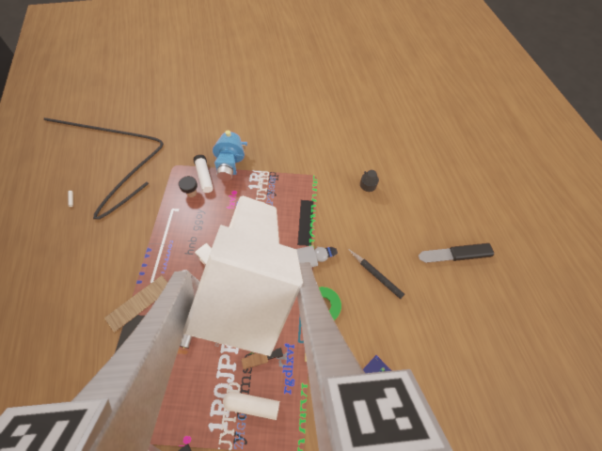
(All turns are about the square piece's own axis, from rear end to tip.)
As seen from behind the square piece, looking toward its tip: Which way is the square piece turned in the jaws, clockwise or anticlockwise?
clockwise
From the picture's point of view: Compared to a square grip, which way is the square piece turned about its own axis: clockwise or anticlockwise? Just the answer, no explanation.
clockwise
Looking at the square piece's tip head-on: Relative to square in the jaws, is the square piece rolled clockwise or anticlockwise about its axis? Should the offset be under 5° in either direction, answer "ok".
anticlockwise
